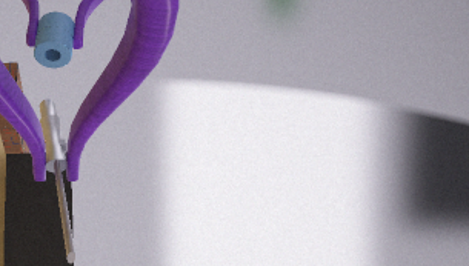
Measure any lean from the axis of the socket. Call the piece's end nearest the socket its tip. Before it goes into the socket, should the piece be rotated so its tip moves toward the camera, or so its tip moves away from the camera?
It should be rotated so its tip moves toward the camera.

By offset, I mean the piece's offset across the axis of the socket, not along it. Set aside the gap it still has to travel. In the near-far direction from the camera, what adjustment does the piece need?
Move it nearer the camera.

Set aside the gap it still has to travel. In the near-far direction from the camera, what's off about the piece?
It's too far from the camera.

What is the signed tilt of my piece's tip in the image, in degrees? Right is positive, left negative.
-12°
